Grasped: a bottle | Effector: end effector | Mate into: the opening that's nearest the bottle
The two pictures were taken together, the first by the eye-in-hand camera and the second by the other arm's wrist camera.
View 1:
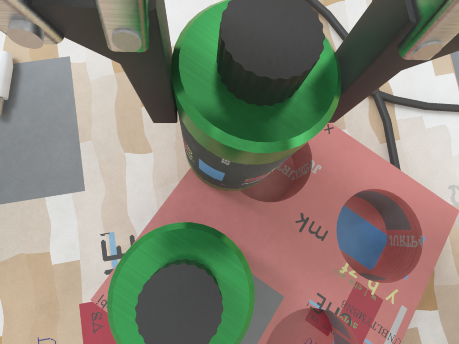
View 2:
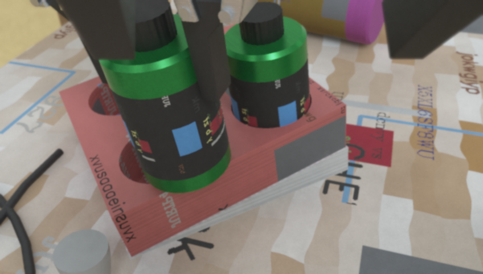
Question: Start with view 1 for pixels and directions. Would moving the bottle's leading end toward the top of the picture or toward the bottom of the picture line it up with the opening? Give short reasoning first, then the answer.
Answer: Leading end at x=230, y=147, opening at x=268, y=157
Gap along the axis ≈ 1.6 mm
Pushed straight in, it lands at x=230, y=148
Its miss has a component of 7.1 px toward the top of the picture
Scale that way ≈ 1.94 px/mm
Offset = 7.1 / 1.94 = 3.7 mm
Final answer: down
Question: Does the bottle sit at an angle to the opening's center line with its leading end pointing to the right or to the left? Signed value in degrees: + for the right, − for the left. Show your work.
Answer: Leading end at x=230, y=147
50 mm back along its center line: x=247, y=101
If it were straight, that would be at x=247, y=101
The difference has a component of 0.0 px to the left
At about 3.17 px/mm, that's 0.0 / 3.17 = 0.0 mm
Its rear end leans asin(0.0 / 50) = 0° that way
Final answer: 0
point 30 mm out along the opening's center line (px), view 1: x=287, y=137
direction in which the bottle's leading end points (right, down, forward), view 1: [-0.11, 0.21, 0.97]
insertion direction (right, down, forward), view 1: [-0.11, 0.21, 0.97]
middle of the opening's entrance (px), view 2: x=161, y=151
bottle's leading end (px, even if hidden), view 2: x=188, y=162
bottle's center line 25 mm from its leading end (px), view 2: x=176, y=123
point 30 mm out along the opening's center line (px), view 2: x=145, y=105
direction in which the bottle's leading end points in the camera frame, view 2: [0.14, 0.75, 0.65]
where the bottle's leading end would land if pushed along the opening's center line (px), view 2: x=189, y=165
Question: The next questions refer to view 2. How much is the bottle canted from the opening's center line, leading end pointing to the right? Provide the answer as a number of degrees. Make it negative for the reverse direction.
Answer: 0
